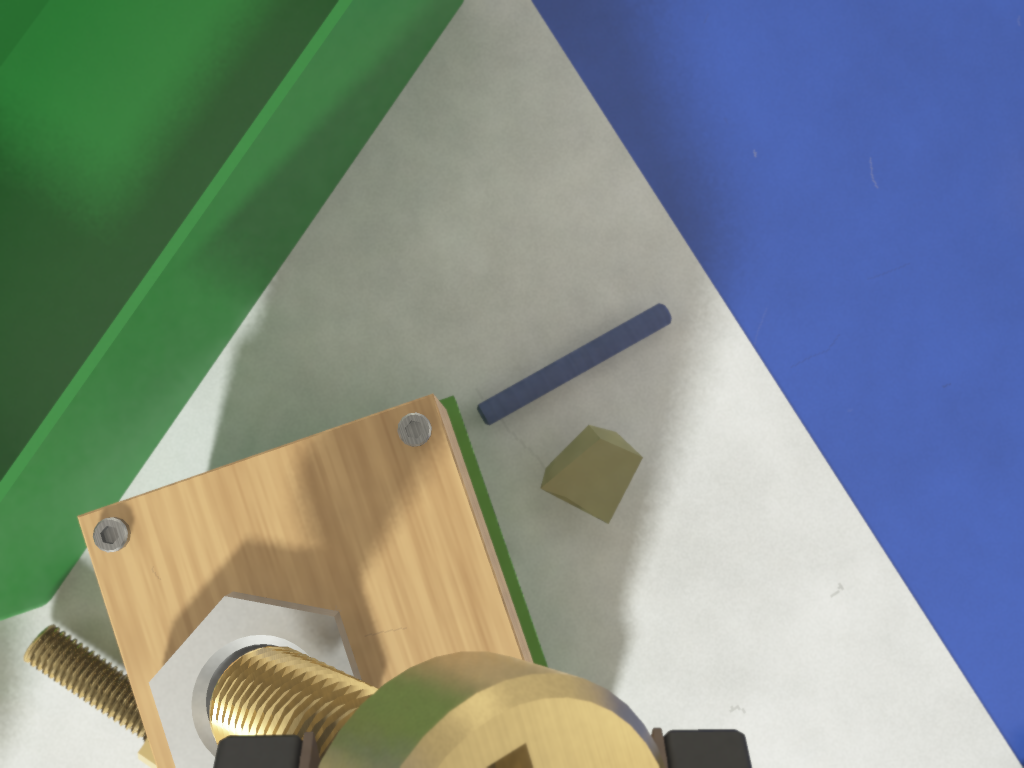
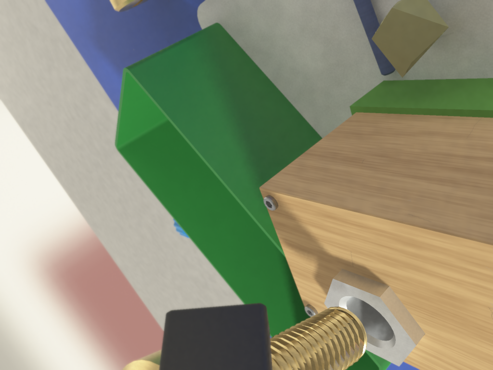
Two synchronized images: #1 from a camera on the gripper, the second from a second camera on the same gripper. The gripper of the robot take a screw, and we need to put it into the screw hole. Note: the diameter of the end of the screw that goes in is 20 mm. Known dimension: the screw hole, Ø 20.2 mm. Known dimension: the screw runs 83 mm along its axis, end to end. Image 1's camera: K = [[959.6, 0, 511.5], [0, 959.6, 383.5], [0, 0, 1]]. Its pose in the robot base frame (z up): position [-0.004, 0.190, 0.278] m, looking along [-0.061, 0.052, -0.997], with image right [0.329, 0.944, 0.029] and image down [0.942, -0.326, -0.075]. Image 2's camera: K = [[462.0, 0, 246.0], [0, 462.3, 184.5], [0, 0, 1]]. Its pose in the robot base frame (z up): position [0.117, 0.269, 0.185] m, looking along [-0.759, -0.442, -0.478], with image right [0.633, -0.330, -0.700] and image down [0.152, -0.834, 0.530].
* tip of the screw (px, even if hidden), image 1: (265, 704)

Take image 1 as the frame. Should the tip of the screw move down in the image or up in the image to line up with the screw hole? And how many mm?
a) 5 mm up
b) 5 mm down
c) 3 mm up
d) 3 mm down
d
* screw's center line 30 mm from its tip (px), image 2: (292, 364)
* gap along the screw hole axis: 11 mm

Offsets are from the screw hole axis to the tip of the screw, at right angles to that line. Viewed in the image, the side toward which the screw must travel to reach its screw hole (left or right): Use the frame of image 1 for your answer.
Left

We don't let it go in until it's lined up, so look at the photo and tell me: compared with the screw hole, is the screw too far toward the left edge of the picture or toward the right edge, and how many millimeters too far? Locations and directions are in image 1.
Toward the right edge, 3 mm

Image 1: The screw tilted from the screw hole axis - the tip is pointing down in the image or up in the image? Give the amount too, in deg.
down, 0.7°
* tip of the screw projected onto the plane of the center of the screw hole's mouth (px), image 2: (360, 313)

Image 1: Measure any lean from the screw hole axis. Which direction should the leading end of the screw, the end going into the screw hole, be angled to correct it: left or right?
right

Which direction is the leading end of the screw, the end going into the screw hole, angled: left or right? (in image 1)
left
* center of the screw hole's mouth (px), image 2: (366, 322)
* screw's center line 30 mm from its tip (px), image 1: (333, 746)
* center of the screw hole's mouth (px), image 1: (259, 703)
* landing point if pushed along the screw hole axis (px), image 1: (279, 688)
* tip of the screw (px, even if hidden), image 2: (342, 333)
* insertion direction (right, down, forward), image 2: [0.70, -0.53, 0.48]

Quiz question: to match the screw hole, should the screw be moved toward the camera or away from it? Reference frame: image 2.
Away from it
